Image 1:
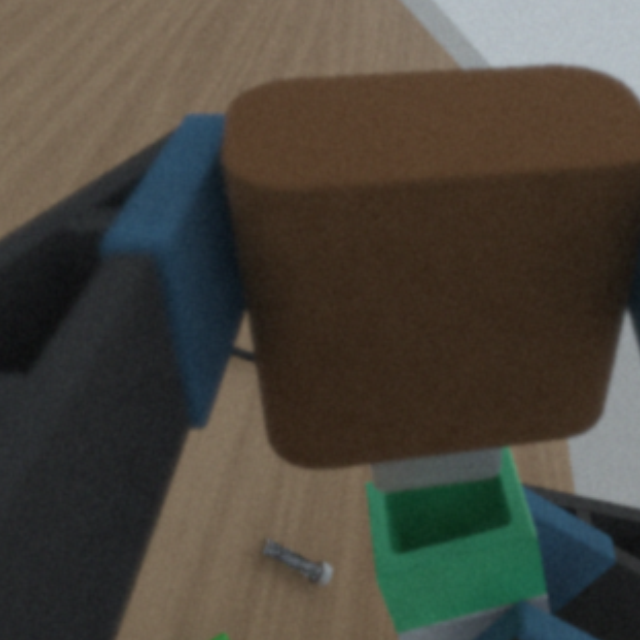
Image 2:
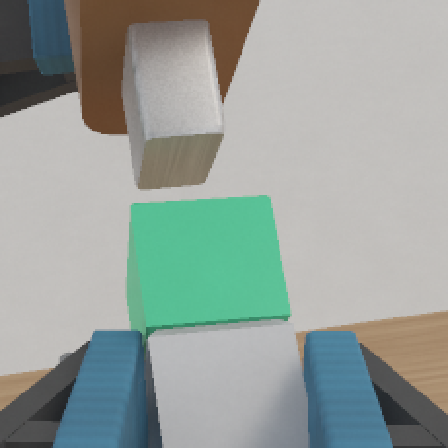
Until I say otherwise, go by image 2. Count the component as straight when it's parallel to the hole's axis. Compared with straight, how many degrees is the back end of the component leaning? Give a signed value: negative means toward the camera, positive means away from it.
-11°

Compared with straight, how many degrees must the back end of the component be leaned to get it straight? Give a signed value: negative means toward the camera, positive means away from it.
+11°
